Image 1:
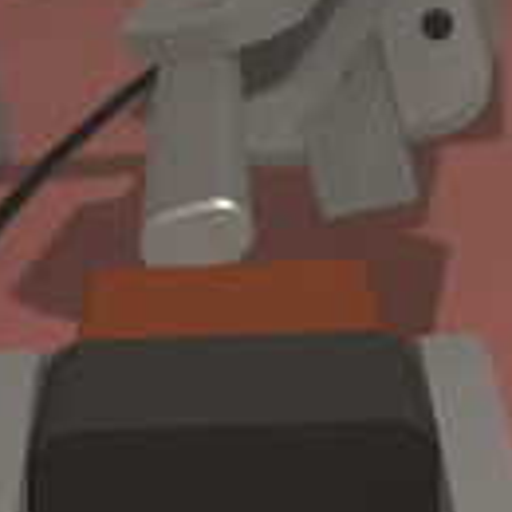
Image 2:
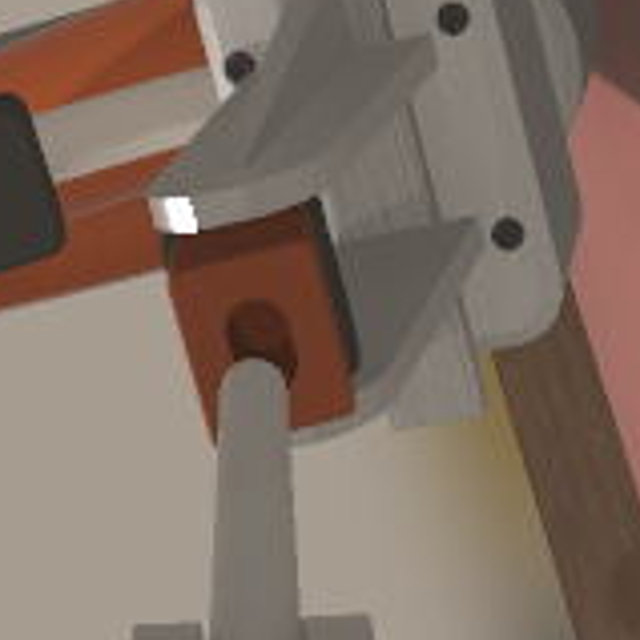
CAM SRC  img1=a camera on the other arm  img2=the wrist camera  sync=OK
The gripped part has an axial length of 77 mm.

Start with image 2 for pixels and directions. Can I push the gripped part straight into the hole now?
No. Twist the gripped part 13° counterclockwise, as seen from its back end. Move the gripped part 1 mm right and 2 mm away from the camera. Then slide it straight in.
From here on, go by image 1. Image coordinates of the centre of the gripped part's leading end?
[196, 240]
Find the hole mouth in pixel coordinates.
[229, 370]
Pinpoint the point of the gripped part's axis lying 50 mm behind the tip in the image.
[198, 96]
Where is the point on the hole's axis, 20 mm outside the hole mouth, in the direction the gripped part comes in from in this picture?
[226, 275]
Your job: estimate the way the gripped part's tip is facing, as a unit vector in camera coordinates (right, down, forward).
[0.02, 0.14, -0.99]
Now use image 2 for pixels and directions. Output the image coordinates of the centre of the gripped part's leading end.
[254, 410]
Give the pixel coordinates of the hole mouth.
[261, 346]
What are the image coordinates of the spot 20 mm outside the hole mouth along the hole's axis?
[263, 406]
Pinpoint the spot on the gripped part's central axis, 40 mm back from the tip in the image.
[255, 587]
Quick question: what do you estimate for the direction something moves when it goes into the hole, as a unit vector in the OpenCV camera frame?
[-0.02, -0.16, 0.99]
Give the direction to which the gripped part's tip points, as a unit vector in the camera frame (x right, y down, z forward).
[-0.02, -0.16, 0.99]
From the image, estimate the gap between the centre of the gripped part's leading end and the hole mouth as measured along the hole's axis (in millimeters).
28 mm
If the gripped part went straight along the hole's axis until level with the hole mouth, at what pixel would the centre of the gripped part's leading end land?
[253, 325]
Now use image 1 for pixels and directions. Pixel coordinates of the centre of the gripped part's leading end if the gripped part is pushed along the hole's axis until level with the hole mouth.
[194, 368]
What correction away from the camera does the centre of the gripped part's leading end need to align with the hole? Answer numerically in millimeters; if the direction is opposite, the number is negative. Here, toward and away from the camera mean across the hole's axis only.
0
